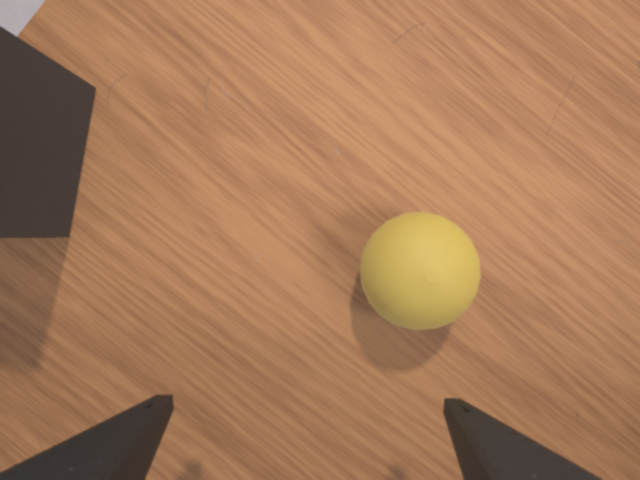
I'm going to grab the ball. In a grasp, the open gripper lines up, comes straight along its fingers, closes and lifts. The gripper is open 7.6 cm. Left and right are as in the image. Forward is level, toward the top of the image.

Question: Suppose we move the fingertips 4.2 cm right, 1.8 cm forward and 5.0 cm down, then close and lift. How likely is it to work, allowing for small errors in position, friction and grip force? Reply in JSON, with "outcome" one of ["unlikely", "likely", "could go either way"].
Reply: {"outcome": "unlikely"}

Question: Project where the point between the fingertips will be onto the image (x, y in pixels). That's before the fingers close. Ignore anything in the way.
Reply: (420, 311)

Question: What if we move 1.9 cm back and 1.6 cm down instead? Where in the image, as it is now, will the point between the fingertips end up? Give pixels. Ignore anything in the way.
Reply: (310, 444)

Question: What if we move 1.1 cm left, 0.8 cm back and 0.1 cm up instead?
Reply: (268, 432)

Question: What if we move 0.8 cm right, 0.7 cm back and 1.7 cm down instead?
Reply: (335, 406)

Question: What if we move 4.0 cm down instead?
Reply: (312, 363)
